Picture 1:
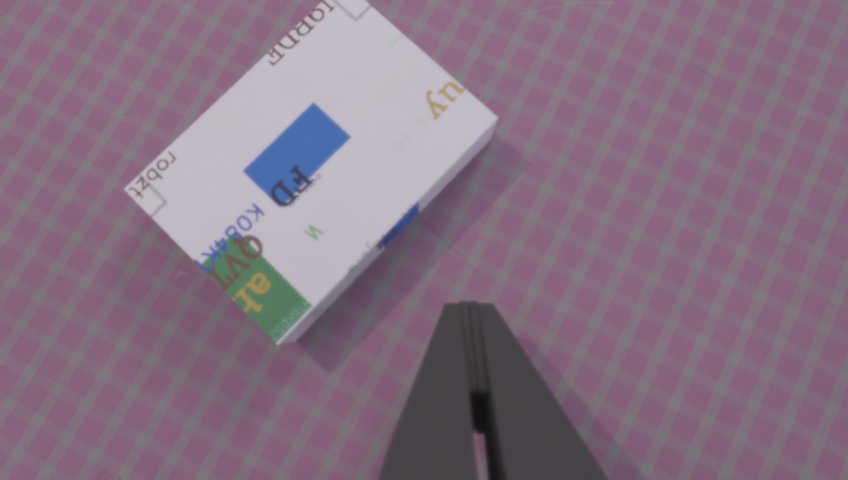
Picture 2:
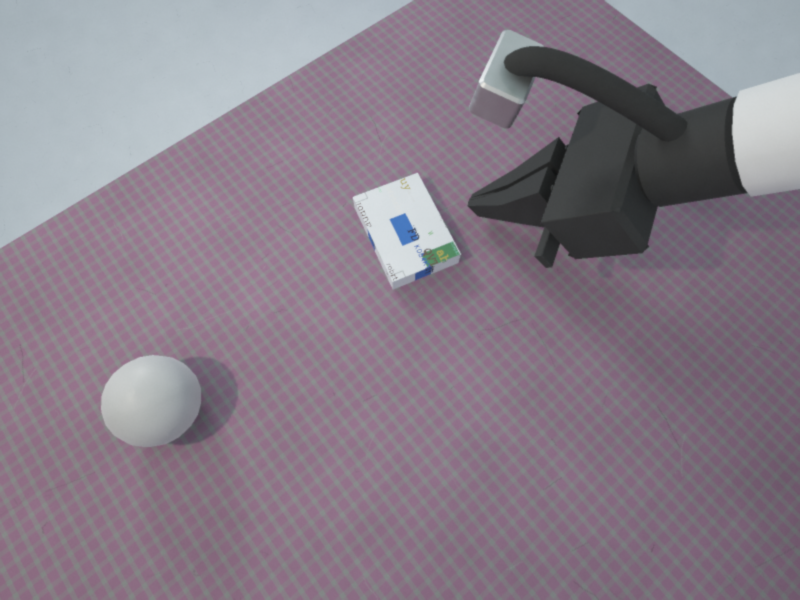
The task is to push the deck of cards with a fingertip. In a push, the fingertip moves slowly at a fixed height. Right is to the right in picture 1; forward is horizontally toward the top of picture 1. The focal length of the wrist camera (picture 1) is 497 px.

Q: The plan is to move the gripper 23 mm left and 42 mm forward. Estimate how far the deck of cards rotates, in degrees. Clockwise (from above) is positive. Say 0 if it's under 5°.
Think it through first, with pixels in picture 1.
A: The push goes from (467, 321) to (380, 162).
In picture 1, it goes mostly up.
The center of mass is at (319, 162). Projected to the push's height, it's at (316, 158).
The push's line passes right of the center of mass.
Pushing up, right of the center of mass, turns it counterclockwise.
Answer: -16

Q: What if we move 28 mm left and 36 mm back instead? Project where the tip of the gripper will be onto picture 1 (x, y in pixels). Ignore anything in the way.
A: (354, 469)

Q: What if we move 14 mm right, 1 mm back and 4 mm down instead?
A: (519, 325)
